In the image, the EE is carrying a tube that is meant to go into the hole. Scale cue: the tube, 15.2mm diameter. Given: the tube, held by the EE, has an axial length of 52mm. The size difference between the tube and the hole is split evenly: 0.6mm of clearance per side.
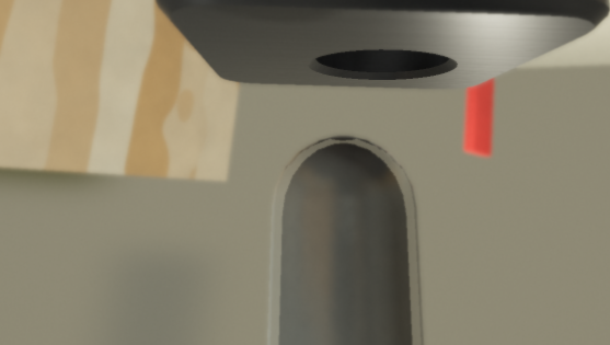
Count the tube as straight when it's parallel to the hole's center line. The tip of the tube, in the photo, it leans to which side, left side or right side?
left

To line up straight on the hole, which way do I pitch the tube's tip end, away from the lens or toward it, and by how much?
Toward the lens, 8°

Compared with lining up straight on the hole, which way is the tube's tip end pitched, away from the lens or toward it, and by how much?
Away from the lens, 8°

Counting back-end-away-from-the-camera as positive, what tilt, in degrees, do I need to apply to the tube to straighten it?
8 degrees

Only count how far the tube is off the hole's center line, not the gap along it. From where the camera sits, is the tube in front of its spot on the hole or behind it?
in front

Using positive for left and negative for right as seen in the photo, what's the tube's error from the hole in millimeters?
+4.3 mm

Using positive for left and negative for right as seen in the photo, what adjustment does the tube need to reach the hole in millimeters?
-4.3 mm
